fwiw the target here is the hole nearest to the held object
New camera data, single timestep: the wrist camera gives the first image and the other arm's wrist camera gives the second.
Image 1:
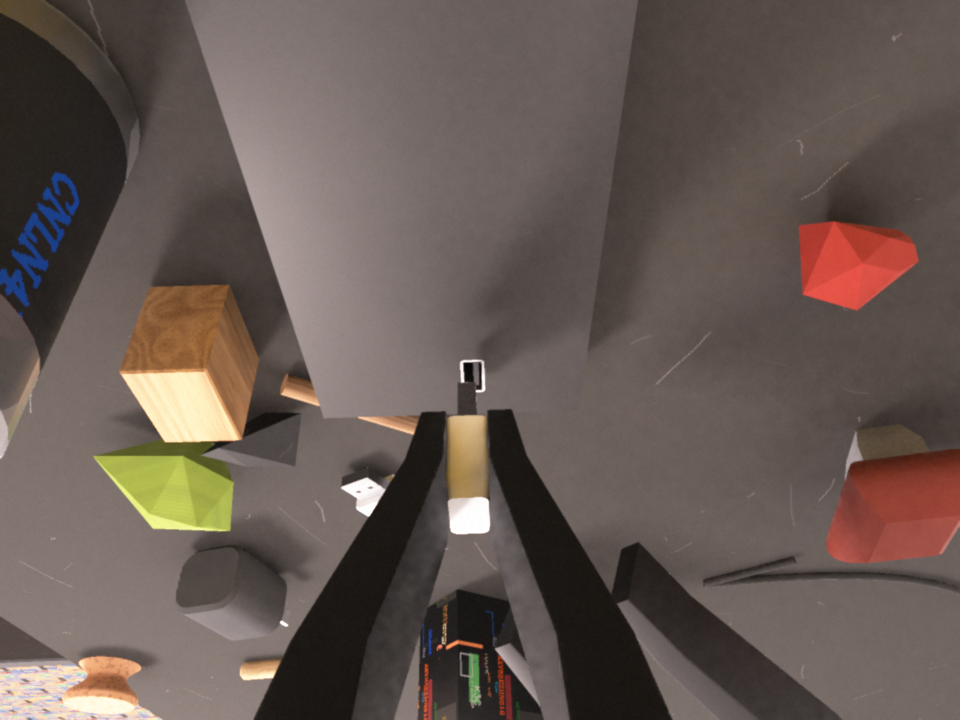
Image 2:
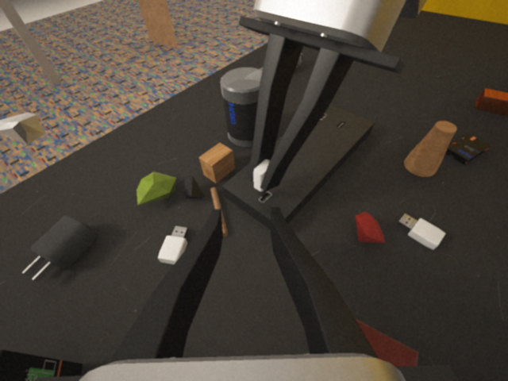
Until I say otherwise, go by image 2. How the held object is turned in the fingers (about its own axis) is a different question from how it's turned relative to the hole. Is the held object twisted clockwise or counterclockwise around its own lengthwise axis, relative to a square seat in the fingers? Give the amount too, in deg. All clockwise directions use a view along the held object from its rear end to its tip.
0°
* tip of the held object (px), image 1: x=467, y=395
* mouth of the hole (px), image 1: x=472, y=376
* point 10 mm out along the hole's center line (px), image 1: x=473, y=407
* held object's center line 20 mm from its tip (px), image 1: x=468, y=463
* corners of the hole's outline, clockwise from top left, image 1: x=462, y=361, x=481, y=361, x=482, y=390, x=464, y=390
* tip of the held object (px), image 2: x=264, y=192
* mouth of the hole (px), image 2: x=265, y=197
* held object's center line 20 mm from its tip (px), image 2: x=263, y=177
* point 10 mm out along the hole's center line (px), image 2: x=265, y=190
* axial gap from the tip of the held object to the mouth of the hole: 6.3 mm
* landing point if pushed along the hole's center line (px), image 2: x=264, y=196
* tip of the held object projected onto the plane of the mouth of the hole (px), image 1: x=467, y=376
